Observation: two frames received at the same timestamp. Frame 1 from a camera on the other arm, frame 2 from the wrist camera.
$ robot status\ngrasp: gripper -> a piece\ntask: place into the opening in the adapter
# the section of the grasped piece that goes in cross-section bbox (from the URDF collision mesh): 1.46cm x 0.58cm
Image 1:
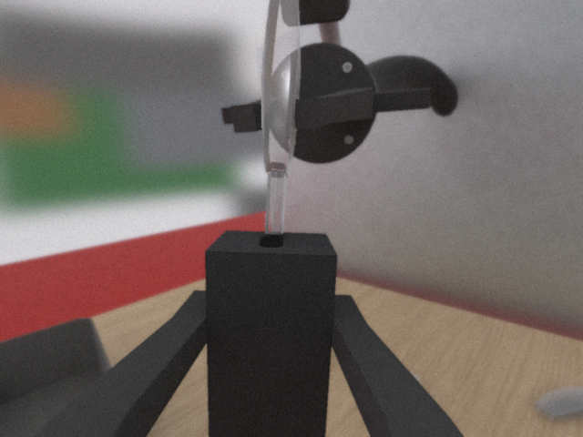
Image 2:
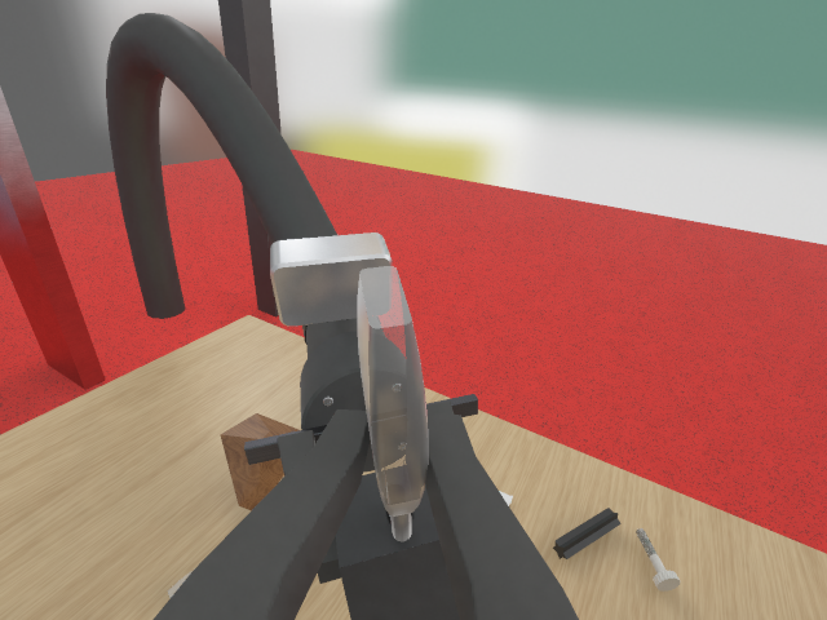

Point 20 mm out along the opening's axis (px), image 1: [273, 182]
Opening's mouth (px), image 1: [271, 241]
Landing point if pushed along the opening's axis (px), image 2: [399, 521]
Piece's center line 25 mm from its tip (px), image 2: [396, 478]
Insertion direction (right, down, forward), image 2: [0.03, 0.85, 0.52]
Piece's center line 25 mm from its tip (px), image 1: [278, 164]
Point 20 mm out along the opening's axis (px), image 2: [393, 462]
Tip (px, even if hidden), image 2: [399, 518]
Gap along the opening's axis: 1.4 mm

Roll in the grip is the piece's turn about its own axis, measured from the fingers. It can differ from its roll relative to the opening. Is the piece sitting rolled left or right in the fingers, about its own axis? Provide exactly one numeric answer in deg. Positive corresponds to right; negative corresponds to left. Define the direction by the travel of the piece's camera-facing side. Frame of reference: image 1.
14.0
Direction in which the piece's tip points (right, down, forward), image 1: [-0.05, 1.00, 0.01]

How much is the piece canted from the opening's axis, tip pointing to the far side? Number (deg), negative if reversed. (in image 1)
-10.3
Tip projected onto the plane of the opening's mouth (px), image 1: [274, 237]

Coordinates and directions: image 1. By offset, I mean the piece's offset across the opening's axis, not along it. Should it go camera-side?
Yes.

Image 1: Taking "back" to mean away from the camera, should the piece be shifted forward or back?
forward
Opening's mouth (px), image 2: [397, 504]

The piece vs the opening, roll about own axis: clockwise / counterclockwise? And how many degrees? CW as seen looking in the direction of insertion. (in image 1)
3.6° clockwise

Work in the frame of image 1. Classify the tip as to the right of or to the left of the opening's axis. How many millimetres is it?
0.8 mm right
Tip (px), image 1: [274, 233]

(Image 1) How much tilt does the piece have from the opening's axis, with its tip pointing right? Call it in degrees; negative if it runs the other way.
-1.7

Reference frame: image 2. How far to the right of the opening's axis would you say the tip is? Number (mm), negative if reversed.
0.4
